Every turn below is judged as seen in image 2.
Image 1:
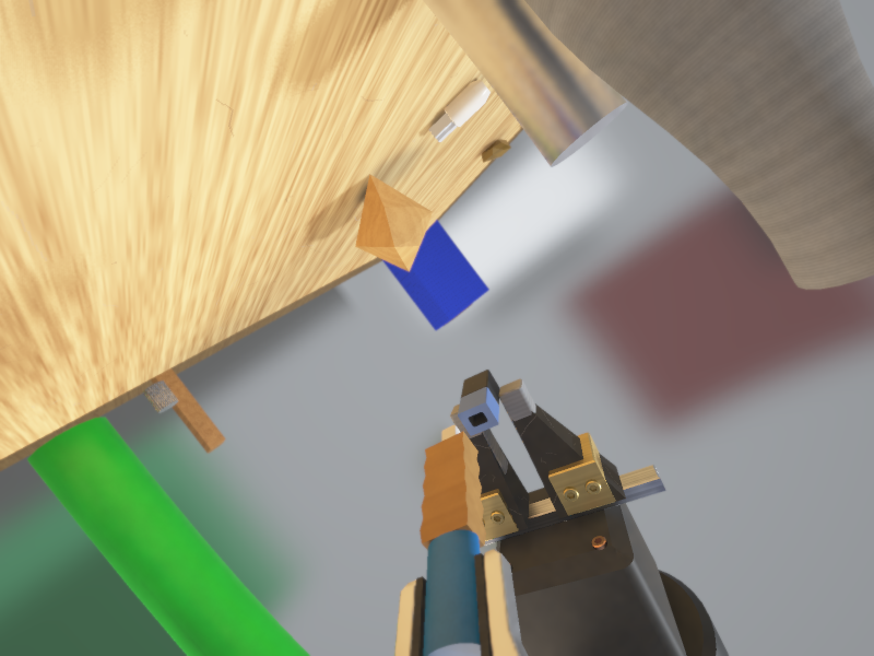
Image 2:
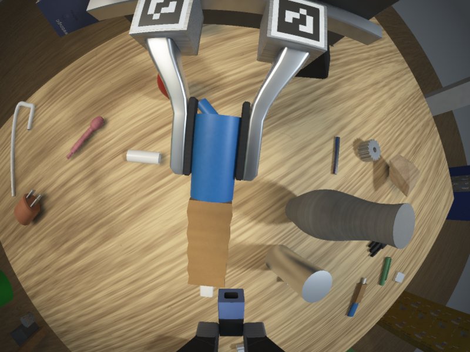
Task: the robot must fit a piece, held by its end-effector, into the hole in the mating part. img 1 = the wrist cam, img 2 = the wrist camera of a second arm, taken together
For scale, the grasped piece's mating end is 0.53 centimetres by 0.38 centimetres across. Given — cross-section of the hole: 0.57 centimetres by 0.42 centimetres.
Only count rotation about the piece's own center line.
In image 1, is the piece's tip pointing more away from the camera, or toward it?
Away
